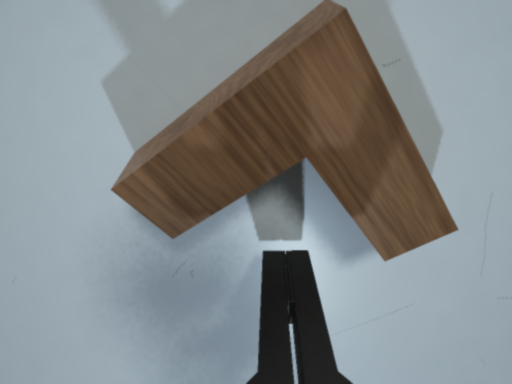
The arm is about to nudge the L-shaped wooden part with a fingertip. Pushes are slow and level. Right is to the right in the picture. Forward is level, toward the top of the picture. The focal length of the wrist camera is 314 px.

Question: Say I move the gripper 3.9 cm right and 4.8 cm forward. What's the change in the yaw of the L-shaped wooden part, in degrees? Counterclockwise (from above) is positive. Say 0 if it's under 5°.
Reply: 42

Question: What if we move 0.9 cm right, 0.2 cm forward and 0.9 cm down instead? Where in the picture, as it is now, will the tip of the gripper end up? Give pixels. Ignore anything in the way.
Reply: (306, 241)
